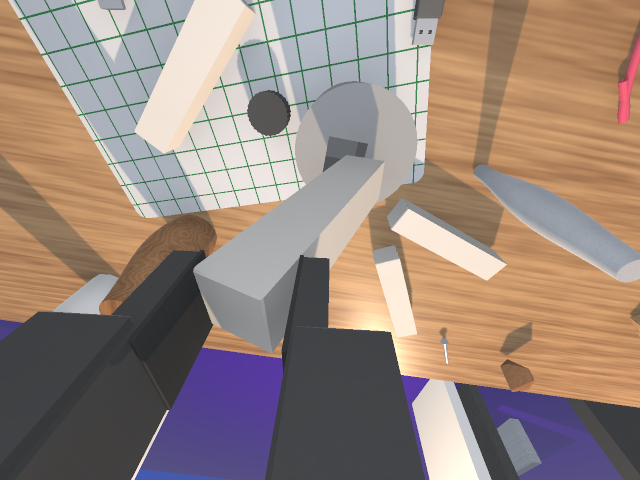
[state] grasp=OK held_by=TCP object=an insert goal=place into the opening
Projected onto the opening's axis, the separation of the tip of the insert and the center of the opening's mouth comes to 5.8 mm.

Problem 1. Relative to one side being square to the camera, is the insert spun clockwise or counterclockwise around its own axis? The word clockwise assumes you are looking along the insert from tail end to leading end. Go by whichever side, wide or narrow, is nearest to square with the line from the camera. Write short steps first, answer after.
Across its leading end, its midline runs from (346, 173) to (381, 180)
Square to the camera, that would run from (350, 163) to (376, 189)
So it's rolled about 35° counterclockwise
So: counterclockwise
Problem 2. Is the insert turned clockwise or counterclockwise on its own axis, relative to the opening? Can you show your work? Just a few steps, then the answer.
Across its leading end, its midline runs from (346, 173) to (381, 180)
Matched to the opening, that would run from (346, 171) to (380, 182)
So it's rolled about 8° counterclockwise
So: counterclockwise
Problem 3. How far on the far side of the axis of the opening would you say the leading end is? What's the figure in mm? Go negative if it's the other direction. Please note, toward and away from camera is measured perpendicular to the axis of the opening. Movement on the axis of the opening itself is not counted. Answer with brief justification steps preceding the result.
Leading end at (363, 176), opening at (344, 159)
Gap along the axis ≈ 5.8 mm
Pushed straight in, it lands at (362, 173)
Its miss has a component of 17.6 px farther from the camera
Scale that way ≈ 1.7 px/mm
Offset = 17.6 / 1.7 = 10.4 mm
So: 10.4
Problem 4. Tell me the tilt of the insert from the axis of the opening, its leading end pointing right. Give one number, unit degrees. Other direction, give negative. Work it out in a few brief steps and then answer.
Leading end at (363, 176)
50 mm back along its center line: (326, 215)
If it were straight, that would be at (374, 217)
The difference has a component of 47.5 px left
At about 2.44 px/mm, that's 47.5 / 2.44 = 19.5 mm
Its tail end leans asin(19.5 / 50) = 23° that way, so its leading end points right
So: 23
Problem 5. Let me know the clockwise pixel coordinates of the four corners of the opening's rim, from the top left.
(329, 136), (368, 143), (358, 181), (322, 174)
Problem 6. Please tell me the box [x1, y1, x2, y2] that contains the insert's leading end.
[345, 155, 384, 196]
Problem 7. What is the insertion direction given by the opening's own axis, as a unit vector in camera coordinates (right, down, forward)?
[0.05, -0.54, 0.84]
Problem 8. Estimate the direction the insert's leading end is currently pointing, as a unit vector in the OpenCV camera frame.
[0.44, -0.51, 0.74]
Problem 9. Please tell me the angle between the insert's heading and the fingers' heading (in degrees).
24
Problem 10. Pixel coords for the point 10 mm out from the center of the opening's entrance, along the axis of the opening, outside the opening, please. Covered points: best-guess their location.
(344, 164)
